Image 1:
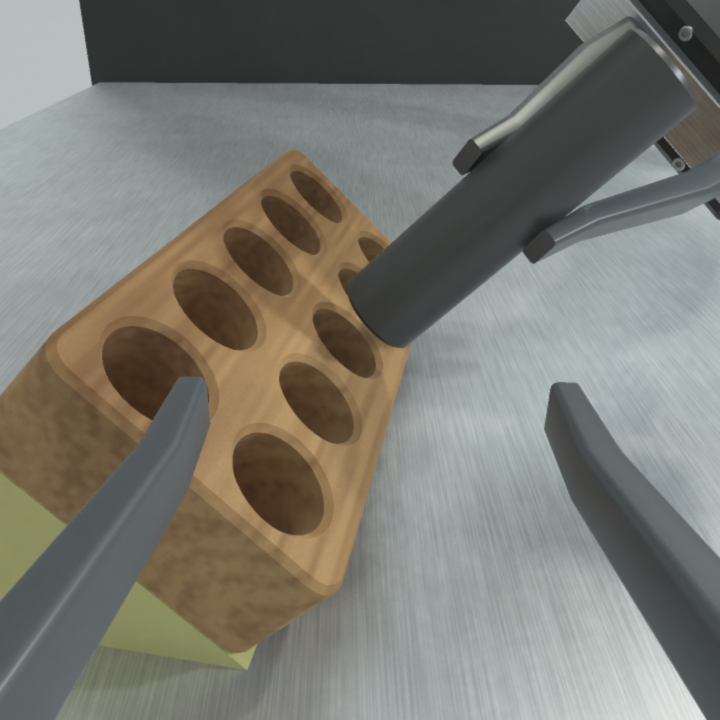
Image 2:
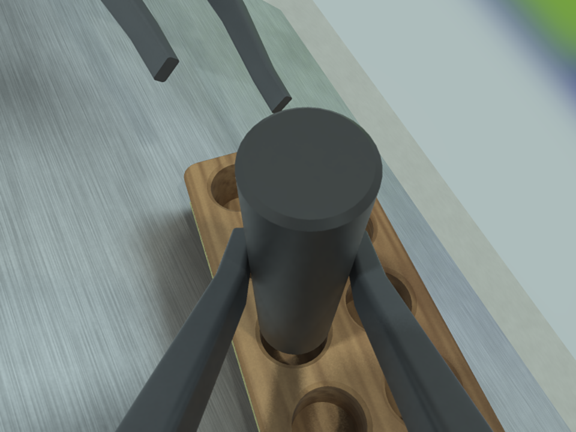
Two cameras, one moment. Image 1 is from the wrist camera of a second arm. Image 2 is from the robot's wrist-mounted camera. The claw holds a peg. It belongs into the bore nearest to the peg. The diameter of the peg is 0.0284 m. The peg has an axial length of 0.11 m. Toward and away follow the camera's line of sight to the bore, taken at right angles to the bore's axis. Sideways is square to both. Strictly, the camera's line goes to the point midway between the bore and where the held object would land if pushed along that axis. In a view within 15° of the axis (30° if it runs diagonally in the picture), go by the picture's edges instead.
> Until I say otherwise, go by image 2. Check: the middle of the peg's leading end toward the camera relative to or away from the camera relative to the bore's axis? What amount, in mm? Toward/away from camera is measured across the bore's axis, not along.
0.0 mm
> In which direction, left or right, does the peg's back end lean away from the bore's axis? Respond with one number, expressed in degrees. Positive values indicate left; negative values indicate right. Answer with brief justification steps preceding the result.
Tip at (294, 318)
50 mm back along its center line: (298, 272)
If it were straight, that would be at (298, 260)
The difference has a component of 1.3 px right
At about 3.33 px/mm, that's 1.3 / 3.33 = 0.4 mm
Its back end leans asin(0.4 / 50) = 0° that way
So: 0
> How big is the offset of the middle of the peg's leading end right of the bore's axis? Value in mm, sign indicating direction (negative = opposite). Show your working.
Tip at (294, 318), bore at (294, 329)
Gap along the axis ≈ 12.7 mm
Pushed straight in, it lands at (294, 329)
Its miss has a component of 0.0 px right
Scale that way ≈ 2.42 px/mm
Offset = 0.0 / 2.42 = 0.0 mm
So: 0.0
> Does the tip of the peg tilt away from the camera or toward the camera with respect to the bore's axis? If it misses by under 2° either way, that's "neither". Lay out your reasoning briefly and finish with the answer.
Tip at (294, 318)
50 mm back along its center line: (298, 272)
If it were straight, that would be at (298, 260)
The difference has a component of 11.7 px toward the camera
At about 3.01 px/mm, that's 11.7 / 3.01 = 3.9 mm
Its back end leans asin(3.9 / 50) = 4° that way, so its tip points away from the camera
So: Away
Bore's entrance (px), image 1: (348, 339)
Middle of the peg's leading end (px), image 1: (374, 316)
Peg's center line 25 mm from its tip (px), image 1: (432, 267)
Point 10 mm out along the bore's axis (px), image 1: (369, 321)
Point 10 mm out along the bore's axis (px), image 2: (294, 320)
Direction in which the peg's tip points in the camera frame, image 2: [-0.01, 0.46, 0.89]
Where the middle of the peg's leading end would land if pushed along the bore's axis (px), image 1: (348, 339)
